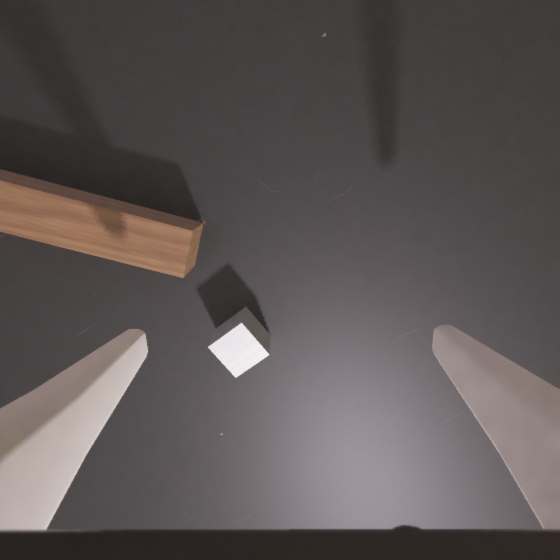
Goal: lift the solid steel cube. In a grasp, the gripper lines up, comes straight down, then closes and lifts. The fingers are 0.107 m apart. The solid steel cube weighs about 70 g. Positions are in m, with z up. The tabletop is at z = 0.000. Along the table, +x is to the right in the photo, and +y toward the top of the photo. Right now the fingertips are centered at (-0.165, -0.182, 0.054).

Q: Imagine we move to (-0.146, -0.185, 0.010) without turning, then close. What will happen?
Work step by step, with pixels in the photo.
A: Open fingertips: (216, 308) and (436, 305)
Their height above the table: 0.010 m
Way in: clear.
The fingers overlap it by 0.011 m from their tips.
They only catch its edge, so the first finger pushes it aside.
Answer: A finger catches its edge, and pushes it aside.
